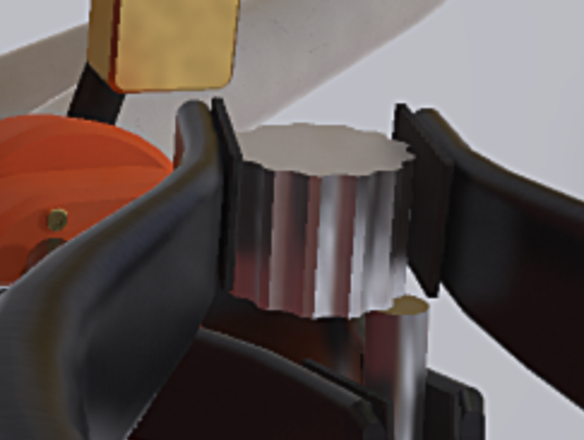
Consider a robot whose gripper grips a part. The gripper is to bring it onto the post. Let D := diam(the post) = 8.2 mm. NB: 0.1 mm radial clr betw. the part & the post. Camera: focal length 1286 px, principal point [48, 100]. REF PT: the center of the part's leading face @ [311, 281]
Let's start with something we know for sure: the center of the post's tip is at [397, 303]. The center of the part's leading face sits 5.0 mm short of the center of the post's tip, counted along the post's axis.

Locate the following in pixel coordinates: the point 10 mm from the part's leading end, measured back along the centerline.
[315, 207]
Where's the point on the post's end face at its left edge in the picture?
[366, 301]
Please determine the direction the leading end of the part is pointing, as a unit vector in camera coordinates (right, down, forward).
[0.00, 0.97, 0.26]
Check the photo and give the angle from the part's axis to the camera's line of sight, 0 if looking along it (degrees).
68°
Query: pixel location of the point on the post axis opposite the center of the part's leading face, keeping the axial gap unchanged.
[399, 268]
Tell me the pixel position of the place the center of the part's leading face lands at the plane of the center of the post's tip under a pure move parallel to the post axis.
[310, 317]
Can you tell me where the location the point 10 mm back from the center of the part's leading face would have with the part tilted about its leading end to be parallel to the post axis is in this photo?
[313, 206]
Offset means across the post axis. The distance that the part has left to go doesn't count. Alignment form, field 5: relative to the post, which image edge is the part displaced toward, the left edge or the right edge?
Left edge
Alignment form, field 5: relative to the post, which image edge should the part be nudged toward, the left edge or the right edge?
Right edge
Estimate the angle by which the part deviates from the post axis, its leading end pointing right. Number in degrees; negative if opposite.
-1
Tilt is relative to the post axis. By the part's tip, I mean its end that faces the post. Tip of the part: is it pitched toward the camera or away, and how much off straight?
Away, 2°
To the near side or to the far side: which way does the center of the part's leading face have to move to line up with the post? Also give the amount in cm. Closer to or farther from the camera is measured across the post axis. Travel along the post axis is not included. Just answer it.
far side, 0.7 cm
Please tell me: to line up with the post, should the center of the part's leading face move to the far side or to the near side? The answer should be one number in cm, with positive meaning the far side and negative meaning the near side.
0.7
